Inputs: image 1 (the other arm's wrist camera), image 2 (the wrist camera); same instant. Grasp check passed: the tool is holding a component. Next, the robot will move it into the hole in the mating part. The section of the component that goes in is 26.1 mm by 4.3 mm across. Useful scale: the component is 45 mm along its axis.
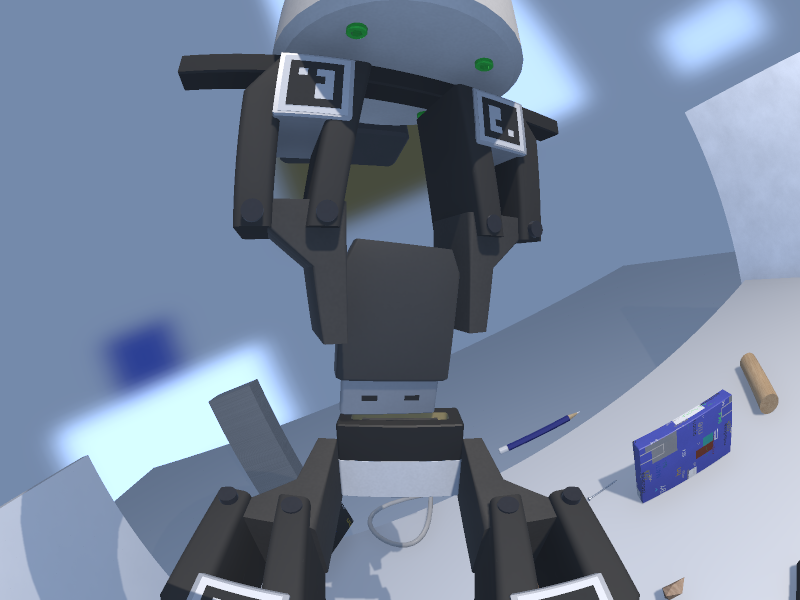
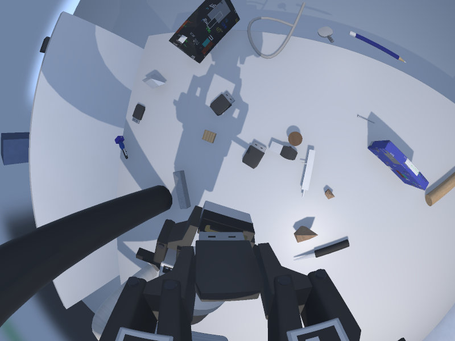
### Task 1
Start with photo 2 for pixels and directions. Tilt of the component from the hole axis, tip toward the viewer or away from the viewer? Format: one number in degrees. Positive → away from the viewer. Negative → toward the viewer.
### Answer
-2
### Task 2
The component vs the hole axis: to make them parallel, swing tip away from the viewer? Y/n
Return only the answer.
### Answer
Yes
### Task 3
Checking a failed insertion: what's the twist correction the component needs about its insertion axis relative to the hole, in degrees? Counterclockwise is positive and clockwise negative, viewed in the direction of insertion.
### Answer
-15°
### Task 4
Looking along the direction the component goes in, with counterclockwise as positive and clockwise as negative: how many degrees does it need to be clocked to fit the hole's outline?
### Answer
-15°
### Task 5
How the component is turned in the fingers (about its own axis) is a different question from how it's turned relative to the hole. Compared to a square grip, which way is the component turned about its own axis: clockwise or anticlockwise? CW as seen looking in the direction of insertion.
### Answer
Clockwise
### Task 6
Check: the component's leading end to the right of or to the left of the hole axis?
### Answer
Left
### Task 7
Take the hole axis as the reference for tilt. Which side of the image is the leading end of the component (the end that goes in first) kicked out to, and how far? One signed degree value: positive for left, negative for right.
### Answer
5°
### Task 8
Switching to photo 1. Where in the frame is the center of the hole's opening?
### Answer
(400, 416)
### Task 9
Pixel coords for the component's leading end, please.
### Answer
(387, 411)
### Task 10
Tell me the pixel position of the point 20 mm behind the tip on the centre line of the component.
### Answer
(394, 340)
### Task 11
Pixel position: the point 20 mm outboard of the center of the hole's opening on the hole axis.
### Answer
(400, 346)
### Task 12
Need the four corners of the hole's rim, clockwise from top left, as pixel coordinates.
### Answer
(352, 412), (447, 412), (449, 419), (350, 419)
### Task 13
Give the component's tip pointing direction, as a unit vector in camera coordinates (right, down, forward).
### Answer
[-0.09, 0.99, 0.08]
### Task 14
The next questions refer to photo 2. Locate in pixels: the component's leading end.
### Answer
(220, 234)
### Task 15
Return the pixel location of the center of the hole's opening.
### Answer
(226, 233)
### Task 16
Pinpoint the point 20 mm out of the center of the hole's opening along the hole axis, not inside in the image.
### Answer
(227, 255)
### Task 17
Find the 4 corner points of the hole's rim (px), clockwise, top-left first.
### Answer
(206, 224), (248, 236), (245, 242), (204, 230)
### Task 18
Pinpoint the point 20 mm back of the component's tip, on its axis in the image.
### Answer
(224, 257)
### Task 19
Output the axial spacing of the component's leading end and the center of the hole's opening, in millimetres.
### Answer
1.8
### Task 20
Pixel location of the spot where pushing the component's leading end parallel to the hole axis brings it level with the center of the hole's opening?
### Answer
(220, 232)
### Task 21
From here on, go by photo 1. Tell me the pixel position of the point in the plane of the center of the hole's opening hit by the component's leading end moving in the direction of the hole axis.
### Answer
(387, 417)
